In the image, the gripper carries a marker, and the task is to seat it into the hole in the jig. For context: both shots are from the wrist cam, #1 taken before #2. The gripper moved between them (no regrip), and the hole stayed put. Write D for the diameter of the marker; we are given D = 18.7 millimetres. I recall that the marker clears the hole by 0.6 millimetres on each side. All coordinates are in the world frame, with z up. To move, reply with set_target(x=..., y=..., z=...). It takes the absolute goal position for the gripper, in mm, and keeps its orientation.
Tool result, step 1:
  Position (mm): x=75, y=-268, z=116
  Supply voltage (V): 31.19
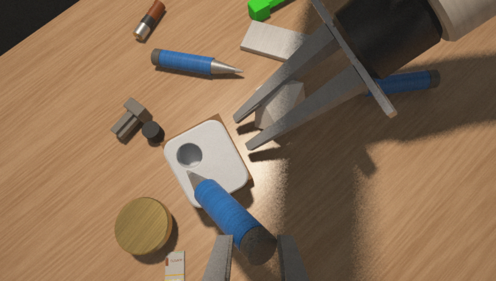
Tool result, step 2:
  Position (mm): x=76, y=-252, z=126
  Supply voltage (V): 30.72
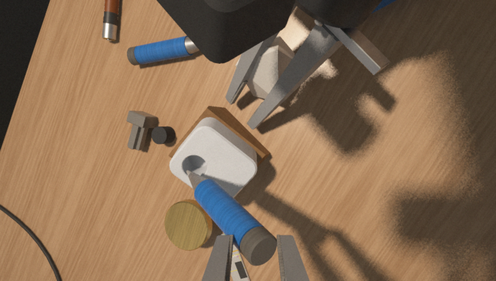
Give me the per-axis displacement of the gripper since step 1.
x=1, y=16, z=10

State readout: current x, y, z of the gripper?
x=76, y=-252, z=126
